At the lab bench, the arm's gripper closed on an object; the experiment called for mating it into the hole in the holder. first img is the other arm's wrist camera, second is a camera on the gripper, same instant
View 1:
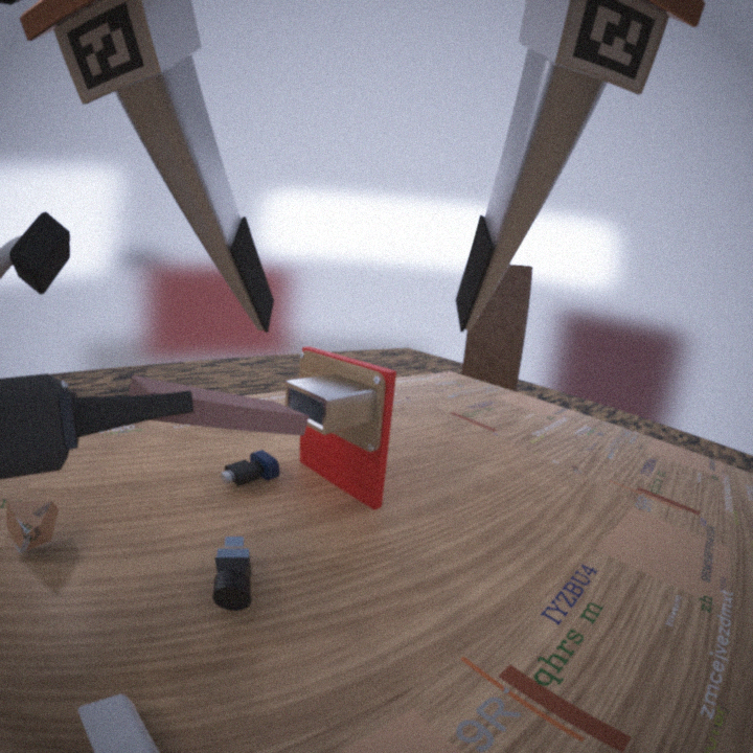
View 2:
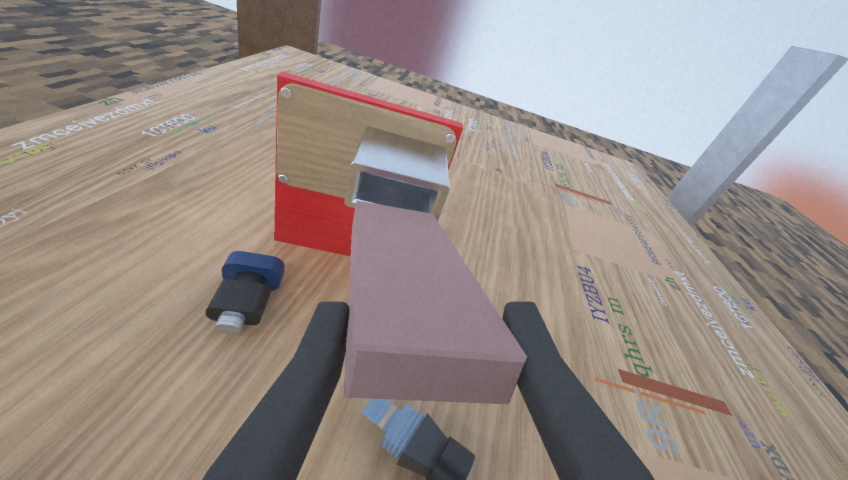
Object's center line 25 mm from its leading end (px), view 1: (264, 414)
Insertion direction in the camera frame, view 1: [0.69, -0.12, 0.71]

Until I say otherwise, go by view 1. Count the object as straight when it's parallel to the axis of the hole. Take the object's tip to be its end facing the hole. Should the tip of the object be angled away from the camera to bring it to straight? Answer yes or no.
no

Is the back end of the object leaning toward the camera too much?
Yes
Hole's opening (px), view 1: (304, 406)
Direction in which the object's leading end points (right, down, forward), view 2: [-0.17, -0.36, 0.92]

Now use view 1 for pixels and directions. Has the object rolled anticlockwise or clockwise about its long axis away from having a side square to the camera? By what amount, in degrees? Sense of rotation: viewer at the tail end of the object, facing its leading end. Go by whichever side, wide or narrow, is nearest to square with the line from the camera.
12 degrees clockwise

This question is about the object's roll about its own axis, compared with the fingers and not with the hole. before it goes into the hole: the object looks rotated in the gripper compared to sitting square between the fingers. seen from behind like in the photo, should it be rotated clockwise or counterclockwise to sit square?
counterclockwise

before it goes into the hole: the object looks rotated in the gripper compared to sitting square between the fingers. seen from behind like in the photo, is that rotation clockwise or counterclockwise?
clockwise
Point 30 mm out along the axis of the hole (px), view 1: (271, 413)
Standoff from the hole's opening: 14.3 mm
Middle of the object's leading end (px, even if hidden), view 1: (289, 417)

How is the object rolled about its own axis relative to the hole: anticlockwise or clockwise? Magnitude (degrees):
1 degree anticlockwise
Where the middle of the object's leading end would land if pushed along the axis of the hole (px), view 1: (304, 414)
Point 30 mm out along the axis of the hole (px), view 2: (392, 227)

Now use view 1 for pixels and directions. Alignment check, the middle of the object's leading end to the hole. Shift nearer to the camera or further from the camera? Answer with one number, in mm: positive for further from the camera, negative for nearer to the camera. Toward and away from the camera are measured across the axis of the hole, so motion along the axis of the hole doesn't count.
-2.3

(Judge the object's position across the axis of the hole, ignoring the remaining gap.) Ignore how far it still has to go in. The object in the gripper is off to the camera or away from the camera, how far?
Away from the camera, 2.3 mm.
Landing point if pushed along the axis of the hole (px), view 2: (394, 205)
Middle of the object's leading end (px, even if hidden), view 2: (392, 219)
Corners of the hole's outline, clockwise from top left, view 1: (288, 388), (321, 404), (321, 426), (288, 409)
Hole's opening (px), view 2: (396, 196)

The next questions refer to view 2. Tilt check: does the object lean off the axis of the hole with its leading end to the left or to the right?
Left
